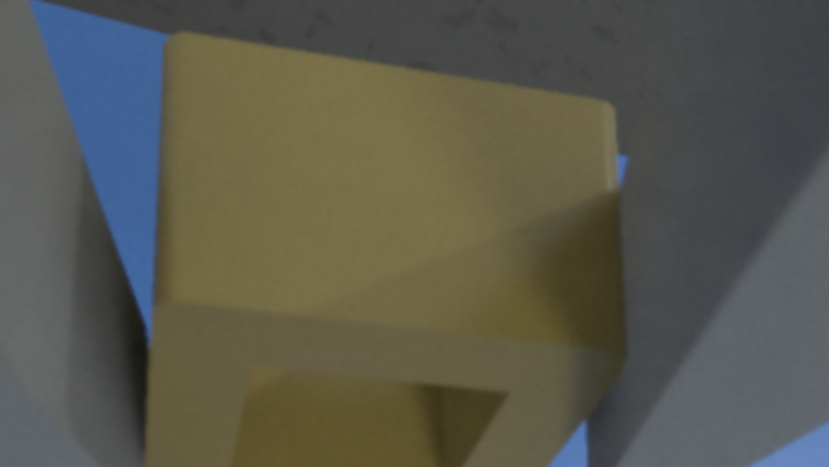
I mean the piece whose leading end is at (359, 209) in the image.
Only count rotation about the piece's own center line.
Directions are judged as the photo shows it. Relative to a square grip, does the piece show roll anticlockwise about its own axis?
no
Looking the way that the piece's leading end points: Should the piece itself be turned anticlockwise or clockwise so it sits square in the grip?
anticlockwise
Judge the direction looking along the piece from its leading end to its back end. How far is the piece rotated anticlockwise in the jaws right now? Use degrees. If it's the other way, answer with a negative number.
+13
